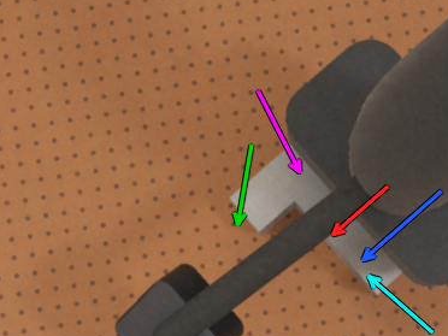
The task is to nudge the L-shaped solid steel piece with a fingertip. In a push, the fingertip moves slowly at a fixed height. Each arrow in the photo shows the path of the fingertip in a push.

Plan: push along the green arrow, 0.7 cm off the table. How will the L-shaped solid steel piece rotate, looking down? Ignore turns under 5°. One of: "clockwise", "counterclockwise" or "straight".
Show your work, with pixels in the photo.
The push goes from [251, 145] to [237, 223].
In the photo, it goes mostly down.
The center of mass is at [320, 214].
The push's line passes left of the center of mass.
Pushing down, left of the center of mass, turns it counterclockwise.
Answer: counterclockwise
